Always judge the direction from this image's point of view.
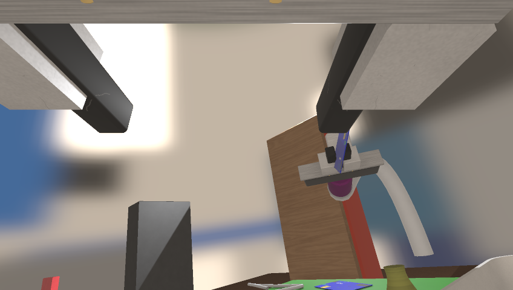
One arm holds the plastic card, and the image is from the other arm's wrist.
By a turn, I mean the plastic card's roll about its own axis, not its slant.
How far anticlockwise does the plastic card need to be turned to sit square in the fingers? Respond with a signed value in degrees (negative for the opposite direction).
24
